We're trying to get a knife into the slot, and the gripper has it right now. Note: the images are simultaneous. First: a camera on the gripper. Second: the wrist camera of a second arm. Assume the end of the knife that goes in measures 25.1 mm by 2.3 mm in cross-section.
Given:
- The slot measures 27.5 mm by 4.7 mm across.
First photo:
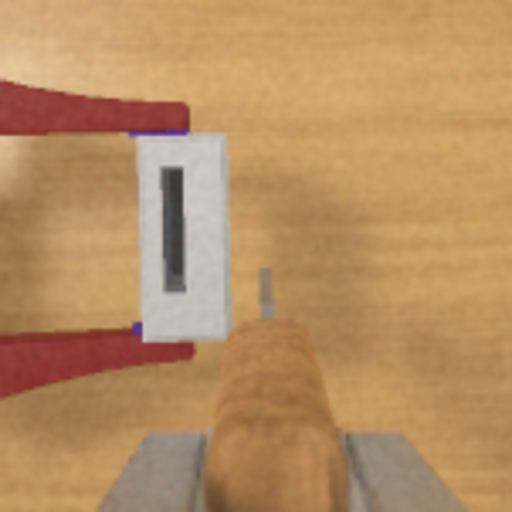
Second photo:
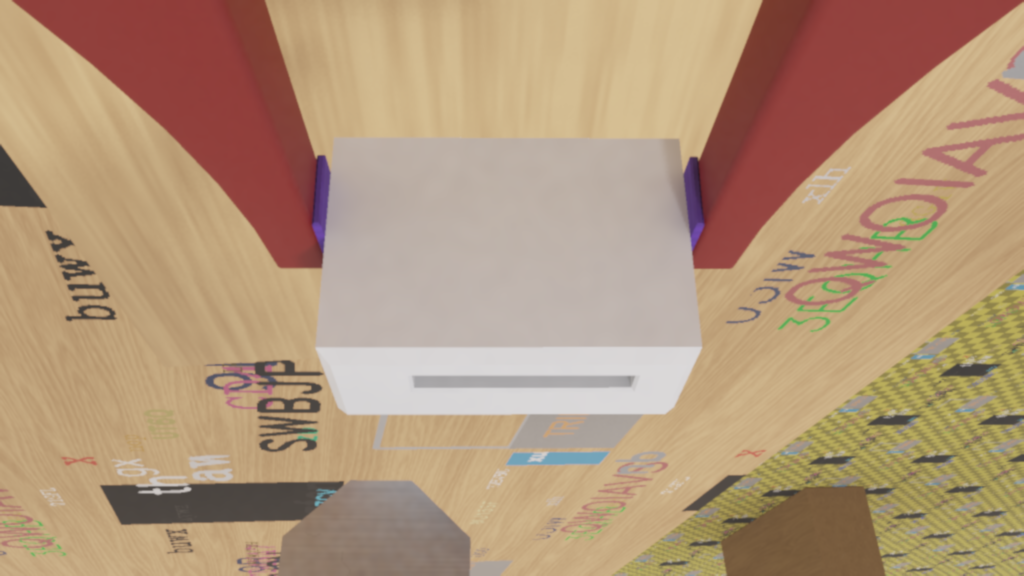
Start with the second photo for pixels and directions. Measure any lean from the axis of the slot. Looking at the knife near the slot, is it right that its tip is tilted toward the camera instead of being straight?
No

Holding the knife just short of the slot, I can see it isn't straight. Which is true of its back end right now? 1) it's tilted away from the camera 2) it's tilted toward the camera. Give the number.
2
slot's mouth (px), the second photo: (523,384)

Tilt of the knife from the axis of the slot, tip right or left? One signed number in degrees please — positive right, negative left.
1

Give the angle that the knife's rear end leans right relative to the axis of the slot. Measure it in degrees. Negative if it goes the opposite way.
-1

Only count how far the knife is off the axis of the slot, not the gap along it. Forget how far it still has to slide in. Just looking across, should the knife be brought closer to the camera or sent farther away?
closer
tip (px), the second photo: (381,481)

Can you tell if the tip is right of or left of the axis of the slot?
left
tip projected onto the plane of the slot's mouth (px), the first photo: (264,315)
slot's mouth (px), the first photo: (173,230)
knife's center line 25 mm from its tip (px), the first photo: (267,348)
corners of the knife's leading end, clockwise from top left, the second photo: (350,480), (412,480), (412,483), (351,482)
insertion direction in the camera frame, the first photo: [-0.03, 0.02, 1.00]
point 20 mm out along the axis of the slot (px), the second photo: (526,546)
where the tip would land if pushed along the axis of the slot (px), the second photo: (383,436)
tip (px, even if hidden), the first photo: (266,320)

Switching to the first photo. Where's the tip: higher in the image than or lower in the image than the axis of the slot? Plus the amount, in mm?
18.7 mm lower

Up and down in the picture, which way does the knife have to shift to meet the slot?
Up

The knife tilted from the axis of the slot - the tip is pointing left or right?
right

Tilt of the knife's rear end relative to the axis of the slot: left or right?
left
